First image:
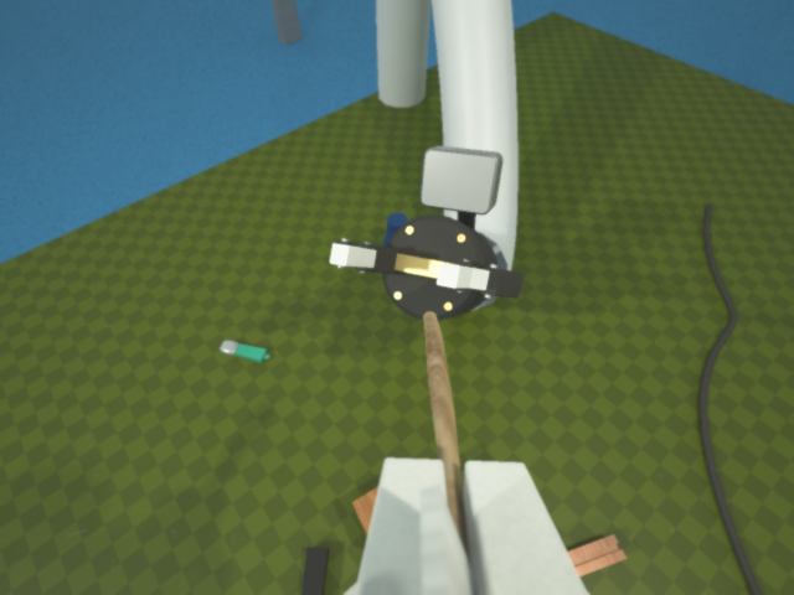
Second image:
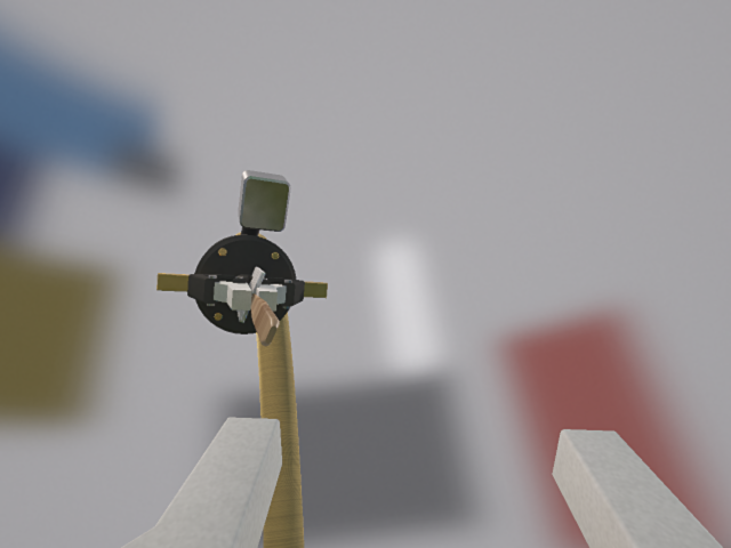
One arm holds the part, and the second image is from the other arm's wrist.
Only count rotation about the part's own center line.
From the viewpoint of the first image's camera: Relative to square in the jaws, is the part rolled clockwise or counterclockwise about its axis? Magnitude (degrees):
counterclockwise, 19 degrees
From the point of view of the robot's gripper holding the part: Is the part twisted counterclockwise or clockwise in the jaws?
counterclockwise
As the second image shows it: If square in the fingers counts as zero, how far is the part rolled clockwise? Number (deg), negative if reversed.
19
